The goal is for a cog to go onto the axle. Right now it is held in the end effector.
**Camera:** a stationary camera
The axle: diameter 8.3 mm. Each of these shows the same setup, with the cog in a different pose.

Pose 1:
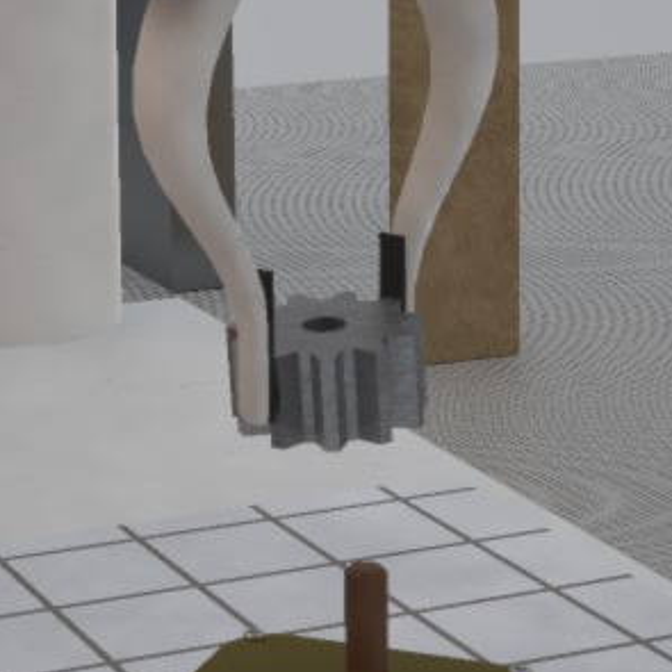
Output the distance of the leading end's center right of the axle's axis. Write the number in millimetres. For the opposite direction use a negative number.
-6.5
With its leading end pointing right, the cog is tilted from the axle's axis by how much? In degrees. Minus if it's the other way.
2.7
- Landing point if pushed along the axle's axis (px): (331, 555)

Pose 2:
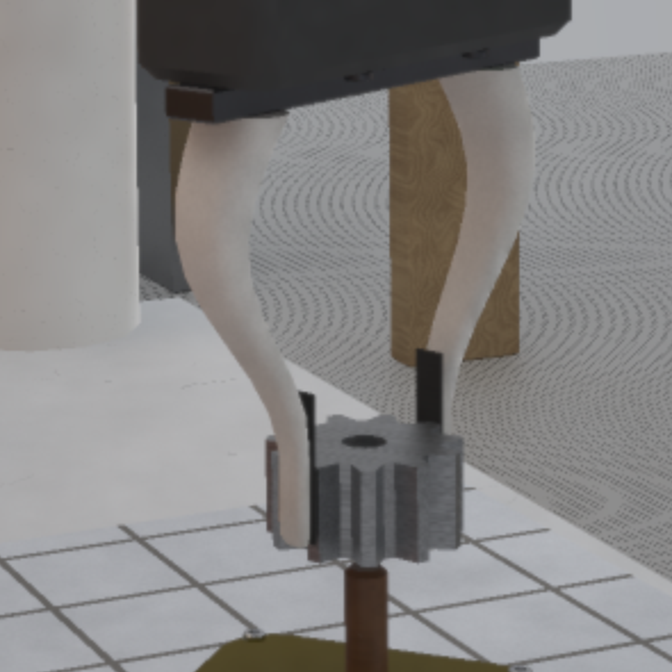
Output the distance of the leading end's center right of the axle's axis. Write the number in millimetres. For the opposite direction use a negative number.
0.0
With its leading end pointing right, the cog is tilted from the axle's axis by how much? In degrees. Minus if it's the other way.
0.0
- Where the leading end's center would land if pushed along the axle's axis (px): (365, 566)

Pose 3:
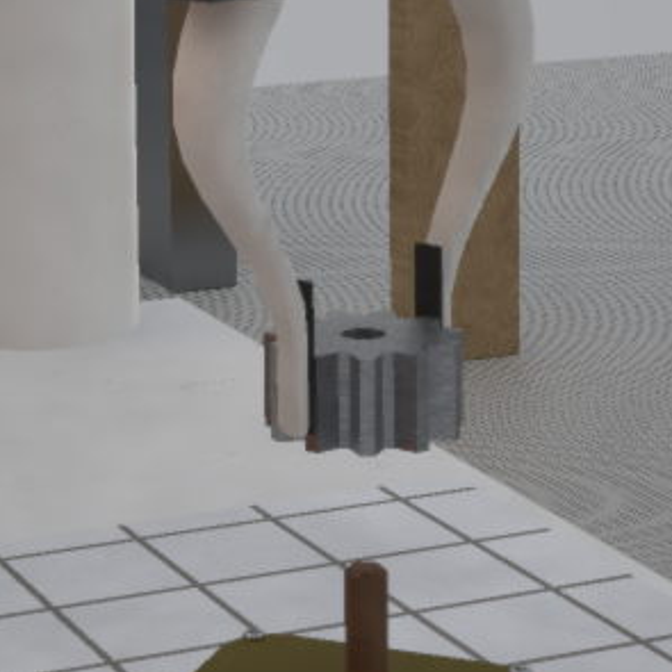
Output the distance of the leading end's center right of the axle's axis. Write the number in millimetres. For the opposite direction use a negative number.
0.0
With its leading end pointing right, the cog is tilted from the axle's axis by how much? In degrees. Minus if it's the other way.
0.0
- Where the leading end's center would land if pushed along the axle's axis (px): (365, 566)

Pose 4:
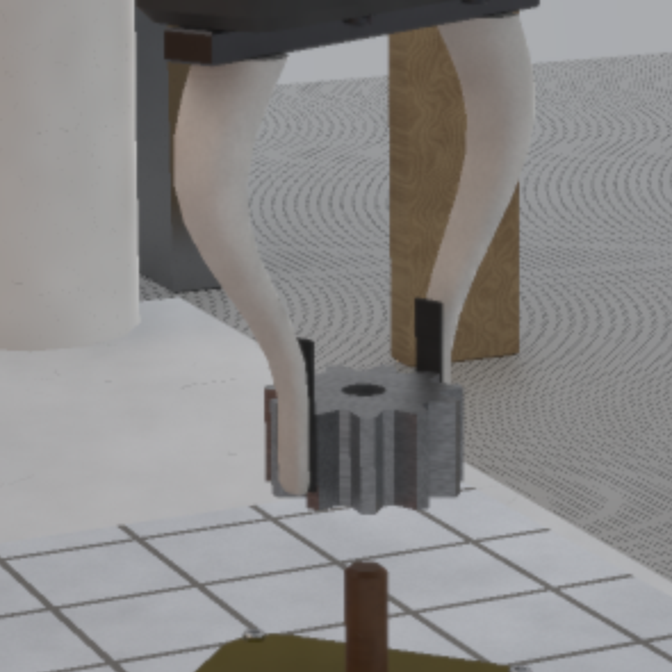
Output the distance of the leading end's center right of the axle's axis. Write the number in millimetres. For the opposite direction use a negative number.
-0.1
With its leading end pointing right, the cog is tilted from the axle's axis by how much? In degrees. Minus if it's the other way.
0.0
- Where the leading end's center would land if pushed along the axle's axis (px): (365, 566)

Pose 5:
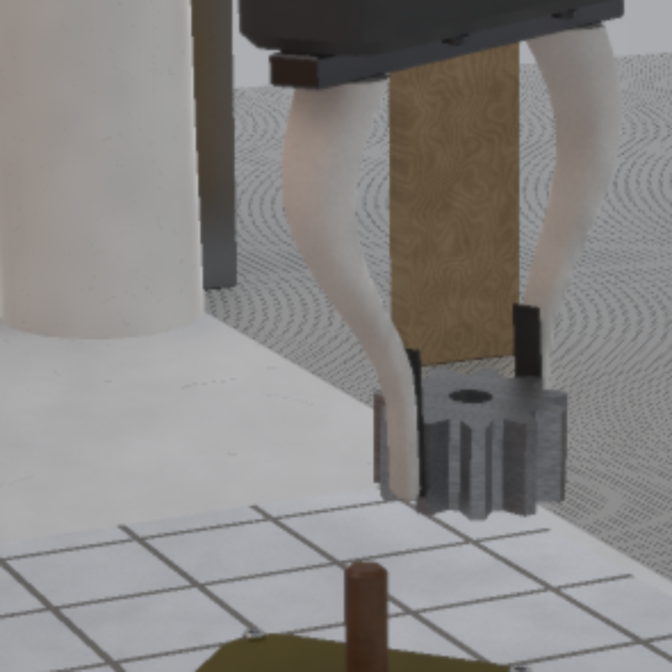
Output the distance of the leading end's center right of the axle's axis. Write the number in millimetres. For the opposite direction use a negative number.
19.9
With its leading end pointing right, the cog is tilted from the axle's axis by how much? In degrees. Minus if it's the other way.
-0.7
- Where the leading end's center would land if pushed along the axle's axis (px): (470, 539)
